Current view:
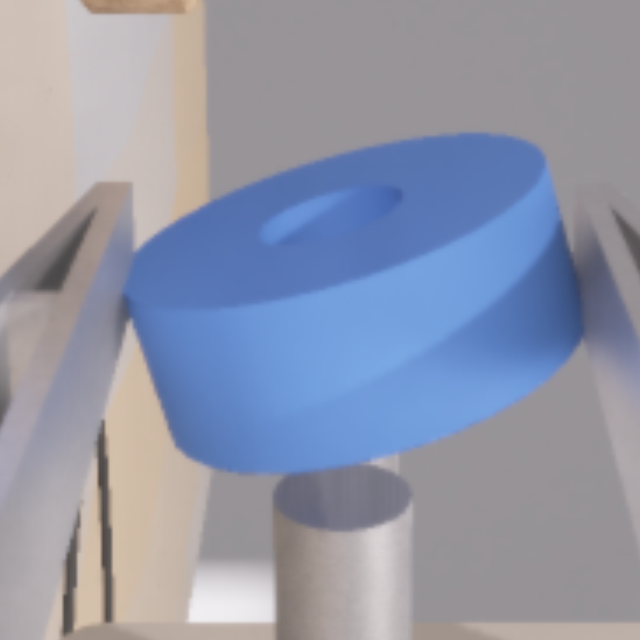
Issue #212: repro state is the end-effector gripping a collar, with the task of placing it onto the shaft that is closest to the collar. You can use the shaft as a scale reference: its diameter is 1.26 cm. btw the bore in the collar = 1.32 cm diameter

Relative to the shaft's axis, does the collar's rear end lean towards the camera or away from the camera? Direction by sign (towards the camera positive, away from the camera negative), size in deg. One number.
-4

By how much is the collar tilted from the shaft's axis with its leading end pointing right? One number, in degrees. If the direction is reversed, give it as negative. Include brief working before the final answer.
Leading end at [377, 368]
10 mm back along its center line: [346, 266]
If it were straight, that would be at [377, 265]
The difference has a component of 31.4 px left
At about 11.38 px/mm, that's 31.4 / 11.38 = 2.8 mm
Its rear end leans asin(2.8 / 10) = 16° that way, so its leading end points right
Final answer: 16

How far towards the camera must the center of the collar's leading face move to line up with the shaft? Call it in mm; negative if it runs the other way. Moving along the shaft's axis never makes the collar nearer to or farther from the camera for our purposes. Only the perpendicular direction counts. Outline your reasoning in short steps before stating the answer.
Leading end at [377, 368], shaft at [342, 495]
Gap along the axis ≈ 11.5 mm
Pushed straight on, it lands at [376, 482]
Its miss has a component of 12.9 px away from the camera
Scale that way ≈ 5.47 px/mm
Offset = 12.9 / 5.47 = 2.4 mm
Final answer: 2.4
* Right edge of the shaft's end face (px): [411, 495]
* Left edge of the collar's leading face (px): [172, 423]
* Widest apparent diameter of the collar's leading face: 431 px
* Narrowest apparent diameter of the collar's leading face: 159 px
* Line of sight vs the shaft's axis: 60 degrees
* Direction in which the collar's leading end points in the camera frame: [0.28, 0.92, 0.27]
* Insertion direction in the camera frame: [0.00, 0.94, 0.35]
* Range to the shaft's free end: 16.9 cm
